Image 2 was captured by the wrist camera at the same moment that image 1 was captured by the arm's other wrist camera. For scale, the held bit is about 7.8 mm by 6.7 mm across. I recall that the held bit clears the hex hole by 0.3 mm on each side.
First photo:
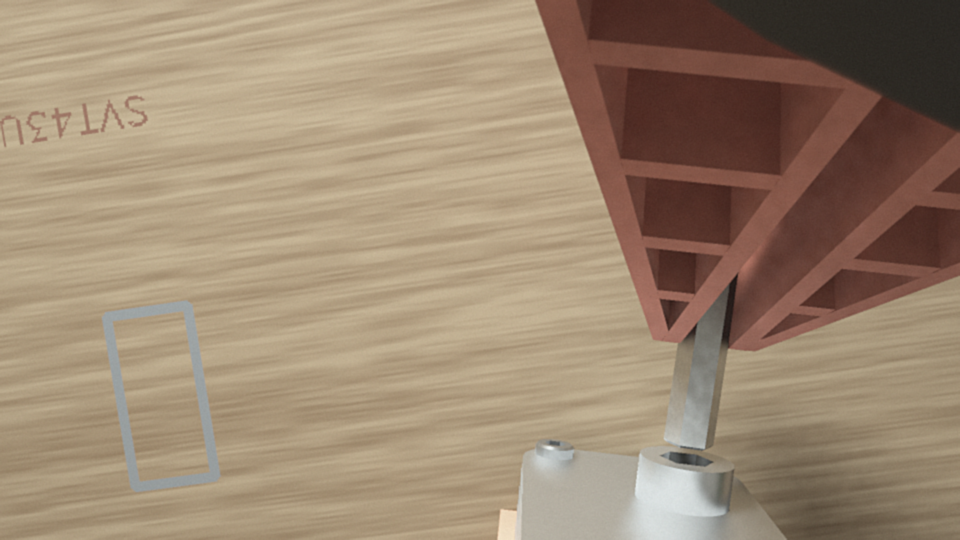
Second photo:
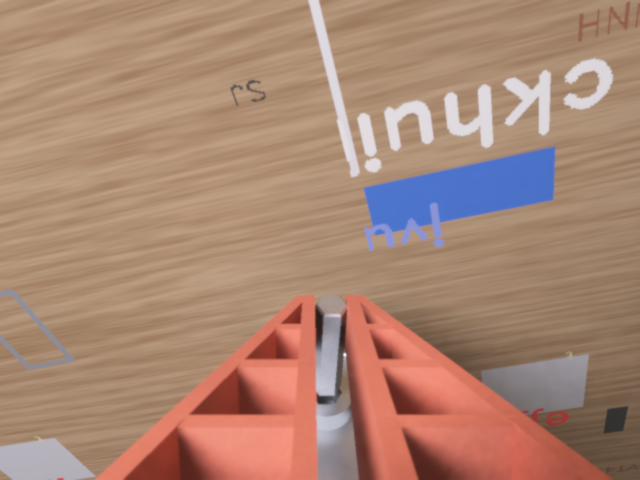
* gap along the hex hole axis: 2 mm
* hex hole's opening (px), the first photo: (686, 458)
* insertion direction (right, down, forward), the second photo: [0.00, 0.75, 0.66]
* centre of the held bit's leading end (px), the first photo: (688, 444)
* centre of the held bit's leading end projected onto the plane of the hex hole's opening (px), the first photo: (686, 457)
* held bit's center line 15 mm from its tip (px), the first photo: (702, 350)

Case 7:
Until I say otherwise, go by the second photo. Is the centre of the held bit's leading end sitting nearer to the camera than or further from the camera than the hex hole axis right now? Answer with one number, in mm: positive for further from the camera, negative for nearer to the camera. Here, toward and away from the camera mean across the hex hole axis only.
1
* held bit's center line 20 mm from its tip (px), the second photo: (329, 337)
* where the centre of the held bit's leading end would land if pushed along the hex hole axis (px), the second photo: (326, 390)
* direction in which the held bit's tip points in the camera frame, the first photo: [-0.13, 0.99, 0.07]
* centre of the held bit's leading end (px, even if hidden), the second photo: (326, 385)

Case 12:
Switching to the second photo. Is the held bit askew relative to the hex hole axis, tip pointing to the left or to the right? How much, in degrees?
left, 1°
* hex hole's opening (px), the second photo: (326, 392)
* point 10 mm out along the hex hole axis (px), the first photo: (694, 396)
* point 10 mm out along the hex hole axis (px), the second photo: (326, 369)
